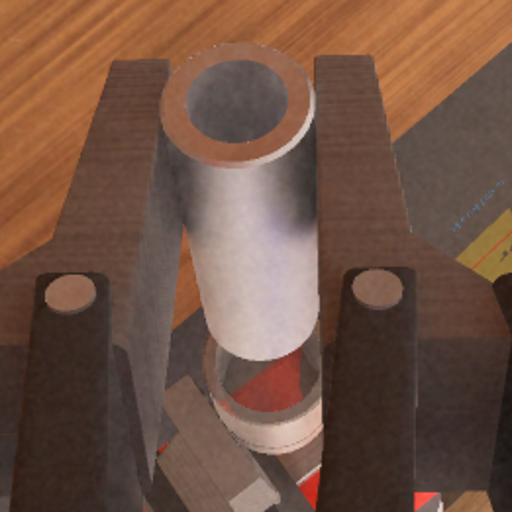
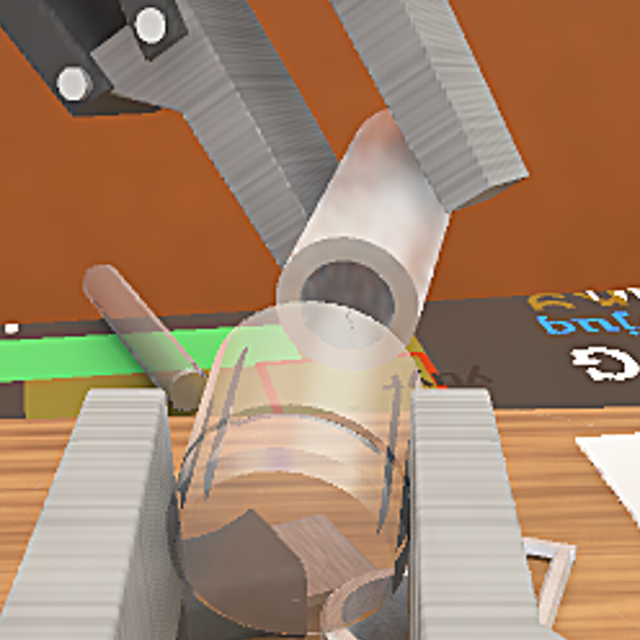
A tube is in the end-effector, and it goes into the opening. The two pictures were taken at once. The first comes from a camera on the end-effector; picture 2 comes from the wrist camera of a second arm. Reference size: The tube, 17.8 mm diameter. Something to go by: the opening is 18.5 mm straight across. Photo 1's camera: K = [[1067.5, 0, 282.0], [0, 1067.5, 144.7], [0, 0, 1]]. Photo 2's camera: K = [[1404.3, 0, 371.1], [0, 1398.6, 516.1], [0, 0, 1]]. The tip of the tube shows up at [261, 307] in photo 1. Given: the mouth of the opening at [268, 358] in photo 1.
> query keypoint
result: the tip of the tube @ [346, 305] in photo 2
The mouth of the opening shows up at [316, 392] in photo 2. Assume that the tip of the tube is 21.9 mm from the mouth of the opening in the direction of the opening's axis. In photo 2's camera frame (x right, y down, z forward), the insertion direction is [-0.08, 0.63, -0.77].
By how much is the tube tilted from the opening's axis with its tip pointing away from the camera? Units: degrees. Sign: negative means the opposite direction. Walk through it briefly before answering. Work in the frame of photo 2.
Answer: Tip at [346, 305]
50 mm back along its center line: [402, 172]
If it were straight, that would be at [378, 135]
The difference has a component of 29.6 px further from the camera
At about 6.21 px/mm, that's 29.6 / 6.21 = 4.8 mm
Its back end leans asin(4.8 / 50) = 6° that way, so its tip points nearer to the camera
Final answer: -6
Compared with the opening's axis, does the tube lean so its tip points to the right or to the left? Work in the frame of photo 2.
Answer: left
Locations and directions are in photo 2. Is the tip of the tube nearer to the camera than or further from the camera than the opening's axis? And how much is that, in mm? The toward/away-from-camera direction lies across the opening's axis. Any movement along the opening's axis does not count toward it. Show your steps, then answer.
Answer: Photo 2: tip at [346, 305], opening at [316, 392]
Photo 1: tip at [261, 307], opening at [268, 358]
Let g be the gap along the axis, d the offset away from photo 2's camera, and s the offset to the right in photo 2
s ≈ 1.5 mm
In photo 2 it looks 11.0 mm out along the axis: 0.57 g - 0.82 d + 0.01 s = 11.0
In photo 1 it looks 7.9 mm out along the axis: 0.26 g + 0.77 d + 0.59 s = 7.9
Solving: g = 21.8 mm, d = 1.8 mm
Final answer: further, 1.8 mm
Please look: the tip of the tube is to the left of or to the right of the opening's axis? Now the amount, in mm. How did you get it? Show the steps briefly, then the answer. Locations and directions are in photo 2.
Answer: Tip at [346, 305], opening at [316, 392]
Gap along the axis ≈ 21.9 mm
Pushed straight in, it lands at [328, 407]
Its miss has a component of 14.0 px to the right
Scale that way ≈ 9.16 px/mm
Offset = 14.0 / 9.16 = 1.5 mm
Final answer: right, 1.5 mm
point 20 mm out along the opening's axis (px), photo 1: [263, 324]
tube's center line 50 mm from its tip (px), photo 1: [239, 123]
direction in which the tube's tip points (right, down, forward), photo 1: [0.03, 0.56, 0.83]
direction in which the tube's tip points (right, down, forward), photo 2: [-0.15, 0.53, -0.83]
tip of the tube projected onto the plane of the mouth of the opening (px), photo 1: [267, 345]
